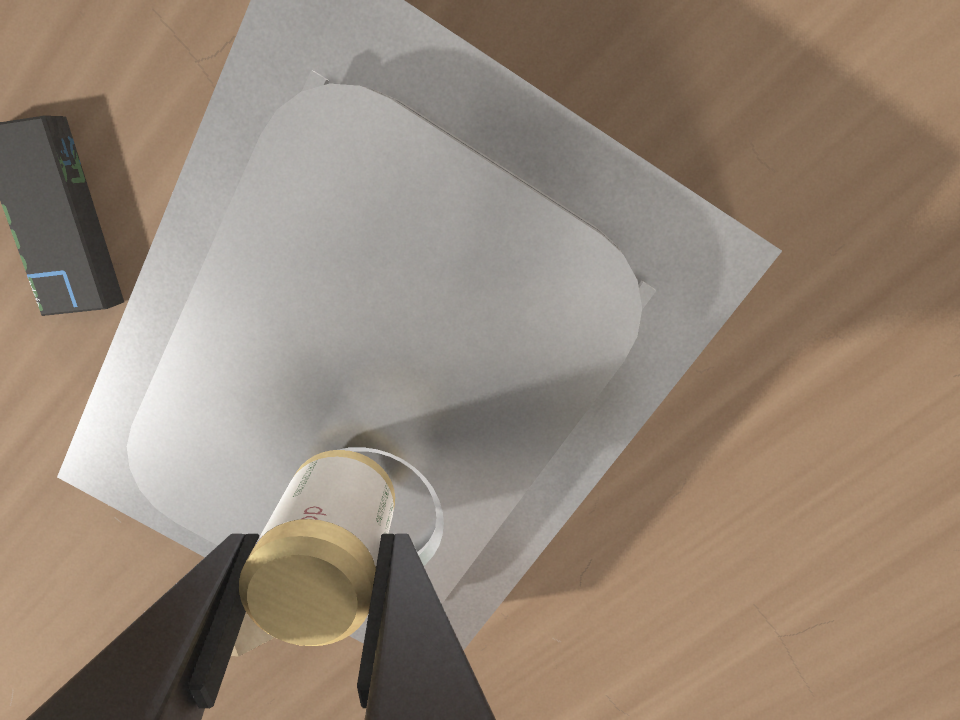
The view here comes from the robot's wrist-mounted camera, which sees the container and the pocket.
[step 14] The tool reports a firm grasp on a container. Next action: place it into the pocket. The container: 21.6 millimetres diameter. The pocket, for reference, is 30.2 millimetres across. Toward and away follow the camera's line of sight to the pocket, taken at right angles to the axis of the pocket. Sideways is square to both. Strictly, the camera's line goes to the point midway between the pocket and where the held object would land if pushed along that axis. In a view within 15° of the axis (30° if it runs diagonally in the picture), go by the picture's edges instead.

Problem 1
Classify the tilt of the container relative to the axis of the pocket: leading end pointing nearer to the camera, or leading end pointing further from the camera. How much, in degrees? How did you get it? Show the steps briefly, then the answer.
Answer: If it were straight, the container would be seen about 36° from end-on
It's seen about 33° from end-on
Its tail end leans 36 - 33 = 3° nearer to the camera, so its leading end points further from the camera
=> further, 3°
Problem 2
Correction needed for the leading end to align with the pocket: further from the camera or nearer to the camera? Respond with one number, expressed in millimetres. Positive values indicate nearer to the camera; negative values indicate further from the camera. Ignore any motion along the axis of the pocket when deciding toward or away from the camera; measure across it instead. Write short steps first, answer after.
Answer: Leading end at (345, 491), pocket at (366, 517)
Gap along the axis ≈ 2.5 mm
Pushed straight in, it lands at (348, 485)
Its miss has a component of 21.3 px nearer to the camera
Scale that way ≈ 3.92 px/mm
Offset = 21.3 / 3.92 = 5.4 mm
=> -5.4
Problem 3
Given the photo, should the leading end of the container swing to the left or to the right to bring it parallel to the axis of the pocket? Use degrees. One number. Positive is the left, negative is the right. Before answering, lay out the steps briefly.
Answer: Leading end at (345, 491)
30 mm back along its center line: (308, 586)
If it were straight, that would be at (291, 587)
The difference has a component of 14.2 px to the right
At about 6.08 px/mm, that's 14.2 / 6.08 = 2.3 mm
Its tail end leans asin(2.3 / 30) = 4° that way, so its leading end points to the left
=> -4
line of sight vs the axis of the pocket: 37°
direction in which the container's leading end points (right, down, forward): [0.00, -0.32, 0.95]
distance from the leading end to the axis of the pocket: 8.5 mm
